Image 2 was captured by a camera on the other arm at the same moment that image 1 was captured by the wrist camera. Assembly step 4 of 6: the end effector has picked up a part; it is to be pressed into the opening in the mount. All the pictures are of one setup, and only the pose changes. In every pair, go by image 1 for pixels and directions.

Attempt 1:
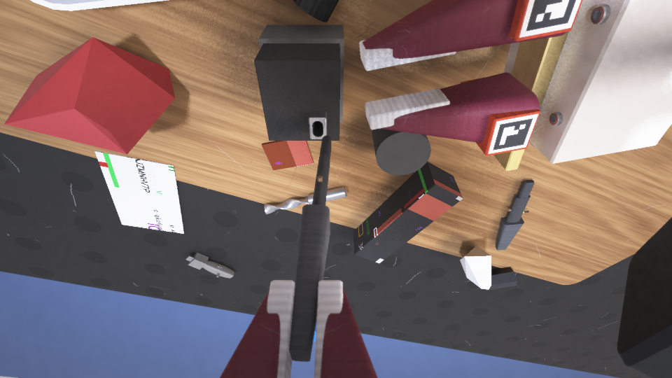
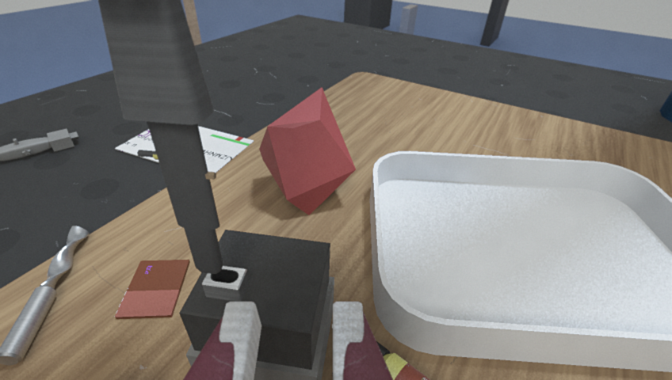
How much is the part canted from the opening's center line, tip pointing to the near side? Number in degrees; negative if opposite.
2
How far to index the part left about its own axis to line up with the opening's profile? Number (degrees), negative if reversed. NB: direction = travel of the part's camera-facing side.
0
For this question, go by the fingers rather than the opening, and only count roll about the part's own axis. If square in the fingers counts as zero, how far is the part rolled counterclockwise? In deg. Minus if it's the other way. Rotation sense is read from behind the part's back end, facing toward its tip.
0
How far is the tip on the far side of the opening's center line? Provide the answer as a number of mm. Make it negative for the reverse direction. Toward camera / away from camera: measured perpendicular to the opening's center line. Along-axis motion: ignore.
0.7
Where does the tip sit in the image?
(327, 141)
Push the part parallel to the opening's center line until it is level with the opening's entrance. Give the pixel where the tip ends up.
(327, 131)

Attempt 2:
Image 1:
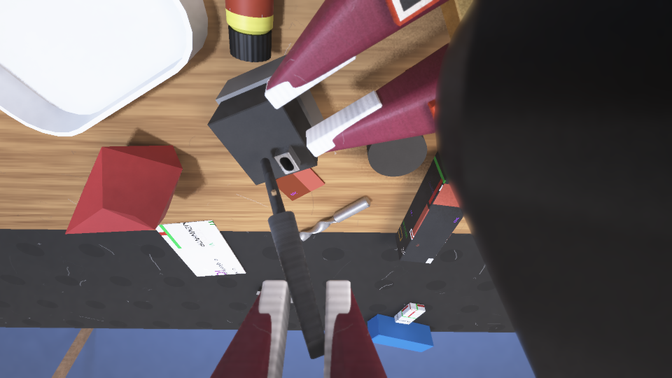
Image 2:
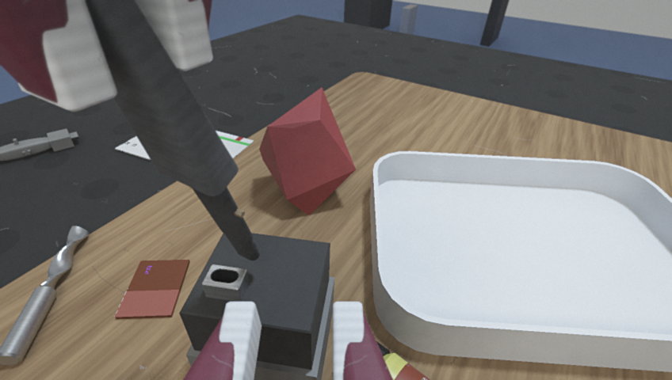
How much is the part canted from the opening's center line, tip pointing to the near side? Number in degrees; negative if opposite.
-12
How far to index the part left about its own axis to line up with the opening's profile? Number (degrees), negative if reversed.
19
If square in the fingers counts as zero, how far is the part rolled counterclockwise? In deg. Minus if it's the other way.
4
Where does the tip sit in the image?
(265, 163)
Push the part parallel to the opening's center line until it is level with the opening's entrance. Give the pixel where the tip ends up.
(266, 160)

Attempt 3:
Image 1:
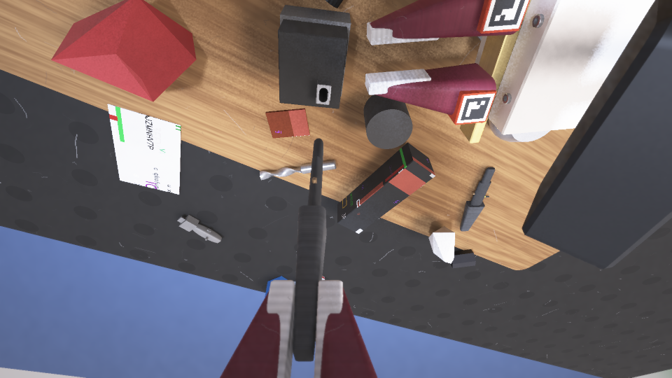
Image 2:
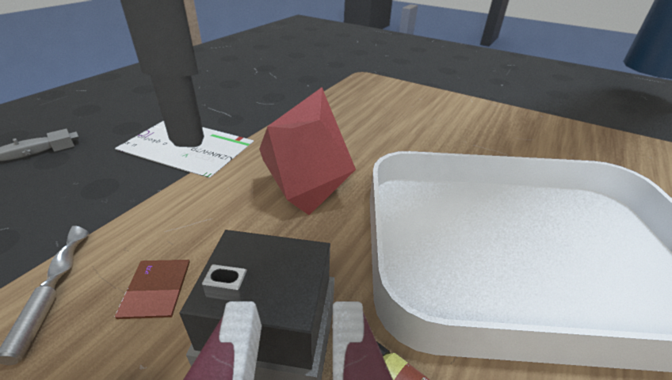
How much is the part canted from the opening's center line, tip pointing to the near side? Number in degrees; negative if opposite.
0
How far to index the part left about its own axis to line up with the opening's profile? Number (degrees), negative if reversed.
-6
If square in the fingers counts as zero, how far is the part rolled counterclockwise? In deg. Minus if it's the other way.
0
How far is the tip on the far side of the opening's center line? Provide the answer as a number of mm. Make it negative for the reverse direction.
1.3
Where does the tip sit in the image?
(318, 144)
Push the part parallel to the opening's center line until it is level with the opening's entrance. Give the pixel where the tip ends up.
(322, 97)

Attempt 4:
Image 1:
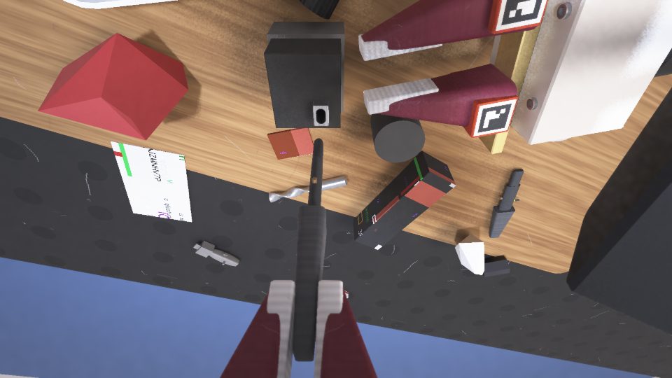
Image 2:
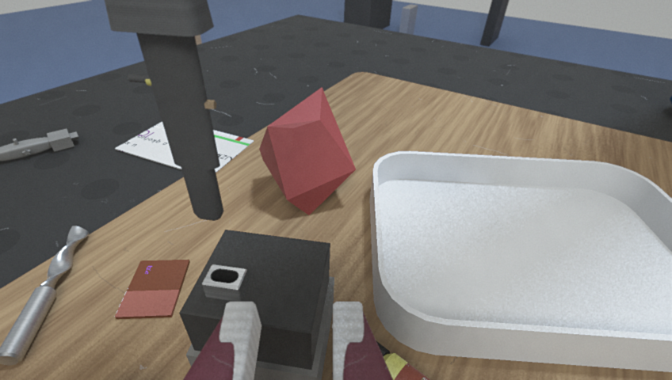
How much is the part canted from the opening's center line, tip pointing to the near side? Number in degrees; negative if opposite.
0
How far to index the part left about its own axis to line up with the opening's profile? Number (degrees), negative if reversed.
0
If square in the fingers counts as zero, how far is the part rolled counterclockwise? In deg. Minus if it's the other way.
0
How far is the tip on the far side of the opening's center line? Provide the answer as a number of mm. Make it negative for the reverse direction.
0.0
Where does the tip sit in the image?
(318, 144)
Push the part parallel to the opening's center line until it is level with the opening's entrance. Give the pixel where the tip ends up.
(320, 116)
